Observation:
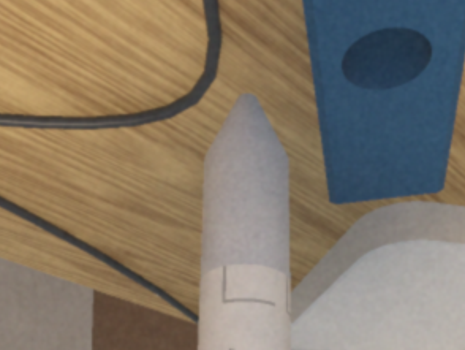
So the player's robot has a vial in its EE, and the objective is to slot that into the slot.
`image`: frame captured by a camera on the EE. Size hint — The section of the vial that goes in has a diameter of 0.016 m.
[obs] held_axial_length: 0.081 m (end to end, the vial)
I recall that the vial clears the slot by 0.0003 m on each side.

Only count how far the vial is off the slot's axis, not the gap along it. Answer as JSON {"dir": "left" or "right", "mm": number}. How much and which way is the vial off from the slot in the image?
{"dir": "left", "mm": 26.7}
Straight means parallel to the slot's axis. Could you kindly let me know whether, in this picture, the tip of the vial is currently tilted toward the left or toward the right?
The tip is tilted toward the right.
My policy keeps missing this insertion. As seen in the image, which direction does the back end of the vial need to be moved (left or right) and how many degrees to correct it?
Right, 2 degrees
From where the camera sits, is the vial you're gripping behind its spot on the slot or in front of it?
Behind
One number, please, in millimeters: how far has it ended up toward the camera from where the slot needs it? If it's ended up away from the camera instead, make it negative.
-4.6 mm
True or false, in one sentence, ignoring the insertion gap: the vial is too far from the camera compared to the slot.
True, it is too far from the camera.
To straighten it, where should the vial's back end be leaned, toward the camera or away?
It should be leaned away from the camera.
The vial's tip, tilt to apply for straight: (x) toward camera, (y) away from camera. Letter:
x
